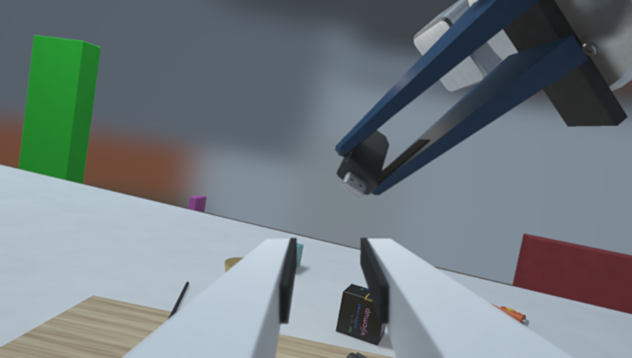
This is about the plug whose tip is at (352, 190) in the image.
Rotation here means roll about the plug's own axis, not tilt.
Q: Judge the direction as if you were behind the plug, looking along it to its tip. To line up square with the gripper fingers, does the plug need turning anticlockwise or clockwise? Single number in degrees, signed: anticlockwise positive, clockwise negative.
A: +17
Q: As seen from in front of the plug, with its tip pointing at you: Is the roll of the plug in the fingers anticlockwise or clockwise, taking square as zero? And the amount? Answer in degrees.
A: 17° anticlockwise
